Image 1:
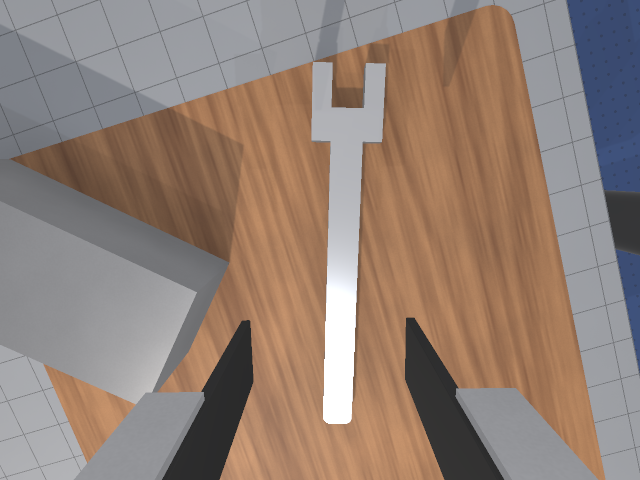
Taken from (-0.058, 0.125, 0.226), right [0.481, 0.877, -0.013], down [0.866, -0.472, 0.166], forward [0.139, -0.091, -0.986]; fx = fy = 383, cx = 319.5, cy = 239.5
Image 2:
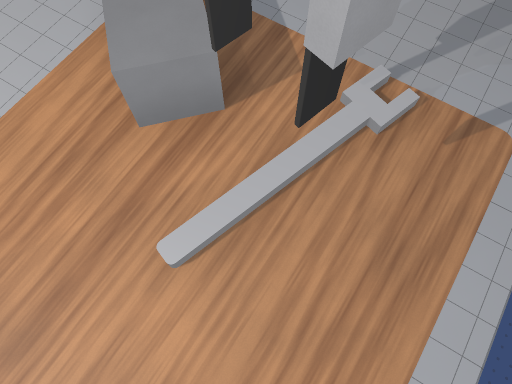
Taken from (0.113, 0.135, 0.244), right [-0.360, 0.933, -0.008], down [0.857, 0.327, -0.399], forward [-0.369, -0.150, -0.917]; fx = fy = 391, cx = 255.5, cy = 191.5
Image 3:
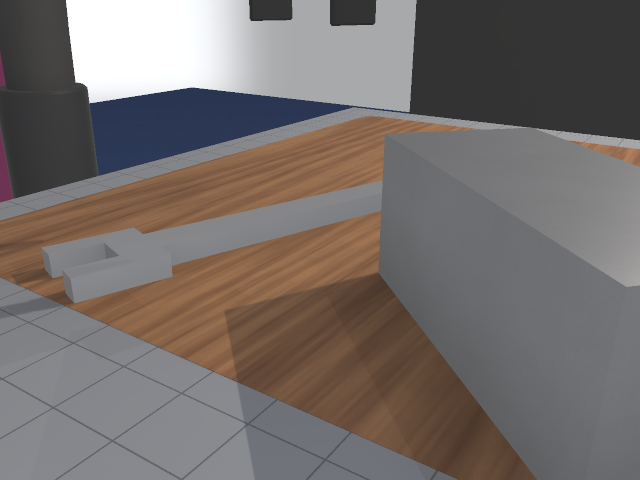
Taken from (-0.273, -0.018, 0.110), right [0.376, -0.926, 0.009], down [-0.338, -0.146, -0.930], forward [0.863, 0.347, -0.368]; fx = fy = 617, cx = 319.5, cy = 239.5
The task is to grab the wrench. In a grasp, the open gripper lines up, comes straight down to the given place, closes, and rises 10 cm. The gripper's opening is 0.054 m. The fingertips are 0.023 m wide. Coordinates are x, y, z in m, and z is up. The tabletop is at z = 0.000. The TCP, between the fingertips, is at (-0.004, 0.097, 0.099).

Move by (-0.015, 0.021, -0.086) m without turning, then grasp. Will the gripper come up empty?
Yes.
